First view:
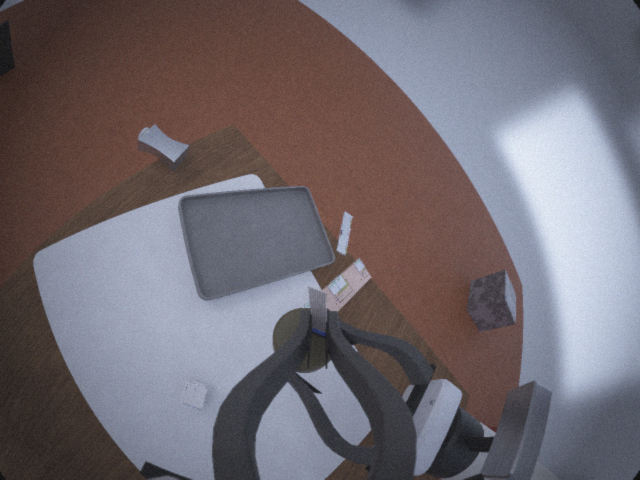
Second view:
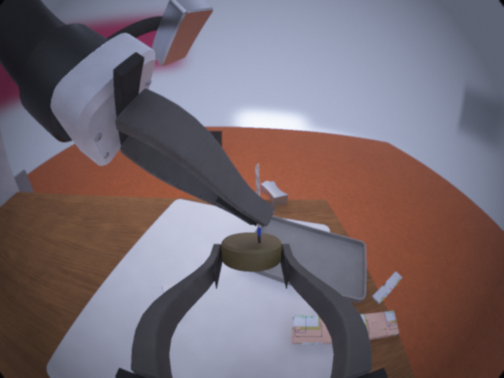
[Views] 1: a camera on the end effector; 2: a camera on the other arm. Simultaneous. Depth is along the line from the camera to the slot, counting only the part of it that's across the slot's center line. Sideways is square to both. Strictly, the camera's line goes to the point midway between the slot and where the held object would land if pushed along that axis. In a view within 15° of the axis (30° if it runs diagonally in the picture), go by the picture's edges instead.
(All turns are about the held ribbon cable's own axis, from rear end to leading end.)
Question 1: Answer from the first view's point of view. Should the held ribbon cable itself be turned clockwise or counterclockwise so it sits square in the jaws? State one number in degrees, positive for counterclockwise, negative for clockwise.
23
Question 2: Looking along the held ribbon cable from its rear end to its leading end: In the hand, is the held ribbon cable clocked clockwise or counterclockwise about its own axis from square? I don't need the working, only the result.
Clockwise
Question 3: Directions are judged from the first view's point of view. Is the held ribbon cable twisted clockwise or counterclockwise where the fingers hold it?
Clockwise
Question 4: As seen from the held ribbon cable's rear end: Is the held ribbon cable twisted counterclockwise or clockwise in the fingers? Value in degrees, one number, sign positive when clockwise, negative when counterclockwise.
23
